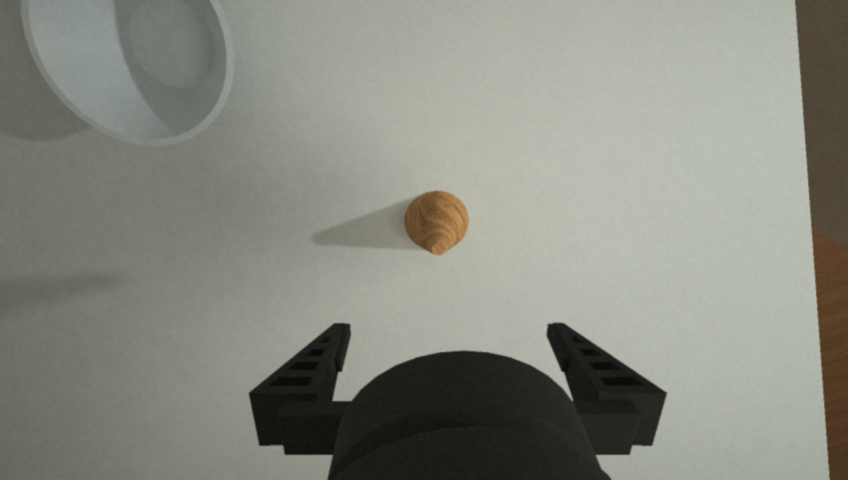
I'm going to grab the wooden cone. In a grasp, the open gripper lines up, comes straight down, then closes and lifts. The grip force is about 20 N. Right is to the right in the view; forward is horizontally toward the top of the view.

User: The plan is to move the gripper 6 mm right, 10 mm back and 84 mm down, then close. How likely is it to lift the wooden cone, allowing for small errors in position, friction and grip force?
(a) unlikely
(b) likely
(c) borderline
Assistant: a

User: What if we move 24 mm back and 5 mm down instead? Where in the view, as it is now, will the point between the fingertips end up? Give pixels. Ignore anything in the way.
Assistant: [446, 369]

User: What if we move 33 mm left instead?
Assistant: [365, 329]

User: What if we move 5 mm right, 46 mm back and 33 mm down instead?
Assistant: [453, 367]

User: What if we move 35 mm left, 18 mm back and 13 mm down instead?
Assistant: [368, 345]

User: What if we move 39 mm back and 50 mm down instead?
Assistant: [442, 336]

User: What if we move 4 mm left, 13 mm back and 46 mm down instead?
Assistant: [435, 296]

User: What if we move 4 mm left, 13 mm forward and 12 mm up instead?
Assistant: [440, 318]
